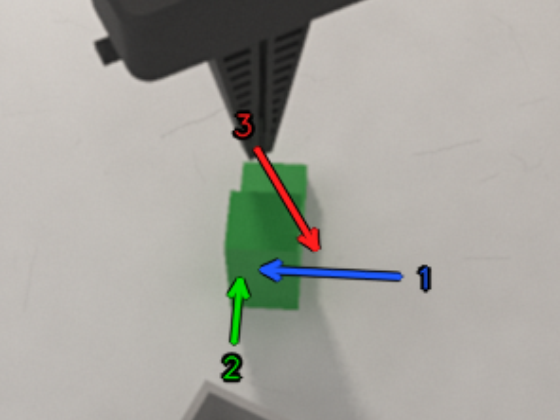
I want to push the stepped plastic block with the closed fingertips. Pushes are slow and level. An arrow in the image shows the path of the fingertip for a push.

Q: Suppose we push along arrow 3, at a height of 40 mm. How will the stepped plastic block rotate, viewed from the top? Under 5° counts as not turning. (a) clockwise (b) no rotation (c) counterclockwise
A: a

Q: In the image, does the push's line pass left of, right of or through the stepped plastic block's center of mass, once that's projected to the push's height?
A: Right of it

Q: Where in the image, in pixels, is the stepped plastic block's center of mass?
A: [266, 241]

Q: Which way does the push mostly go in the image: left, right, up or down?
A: down

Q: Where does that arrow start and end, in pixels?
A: From [257, 149] to [315, 247]
